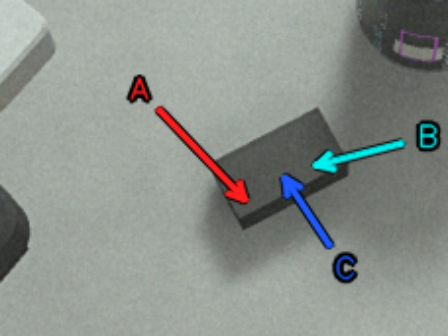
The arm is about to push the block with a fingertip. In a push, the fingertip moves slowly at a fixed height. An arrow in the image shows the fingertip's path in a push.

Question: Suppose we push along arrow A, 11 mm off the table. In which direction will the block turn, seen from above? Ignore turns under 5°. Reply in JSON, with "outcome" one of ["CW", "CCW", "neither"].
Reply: {"outcome": "CCW"}
